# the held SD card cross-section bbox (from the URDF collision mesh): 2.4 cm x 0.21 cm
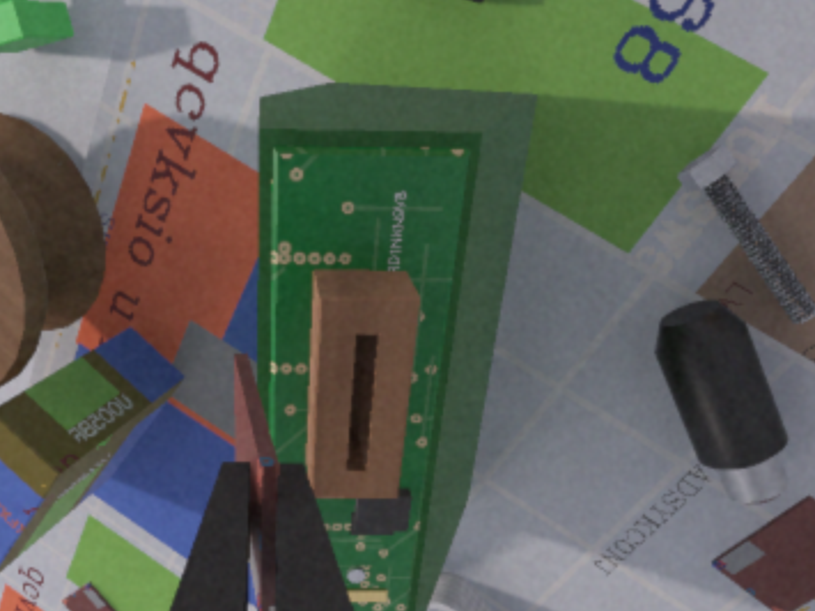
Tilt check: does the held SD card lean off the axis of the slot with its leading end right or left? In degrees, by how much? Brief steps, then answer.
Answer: Leading end at [241, 421]
30 mm back along its center line: [266, 537]
If it were straight, that would be at [234, 539]
The difference has a component of 32.1 px right
At about 7.99 px/mm, that's 32.1 / 7.99 = 4.0 mm
Its tail end leans asin(4.0 / 30) = 8° that way, so its leading end points left
So: left, 8°
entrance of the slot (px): [361, 406]
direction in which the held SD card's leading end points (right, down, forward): [-0.15, -0.48, 0.86]
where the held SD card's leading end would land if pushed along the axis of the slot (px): [241, 409]
